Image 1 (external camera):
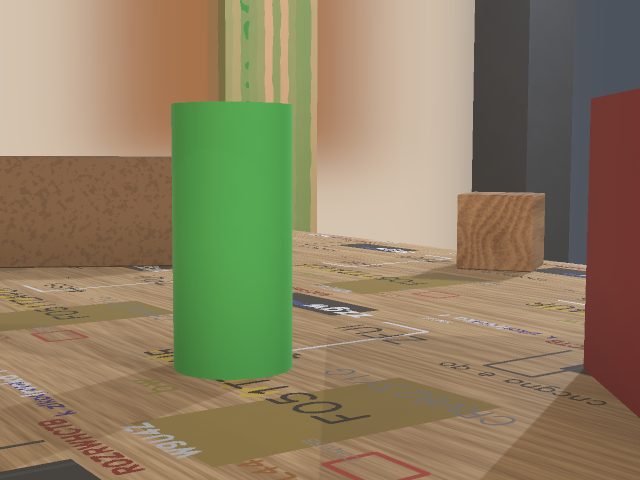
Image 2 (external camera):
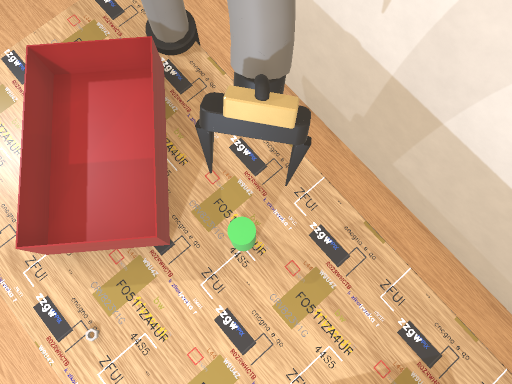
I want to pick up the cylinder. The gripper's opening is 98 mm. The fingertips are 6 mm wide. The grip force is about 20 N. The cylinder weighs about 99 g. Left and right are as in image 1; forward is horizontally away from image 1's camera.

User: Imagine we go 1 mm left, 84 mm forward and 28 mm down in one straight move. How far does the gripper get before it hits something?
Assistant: All the way
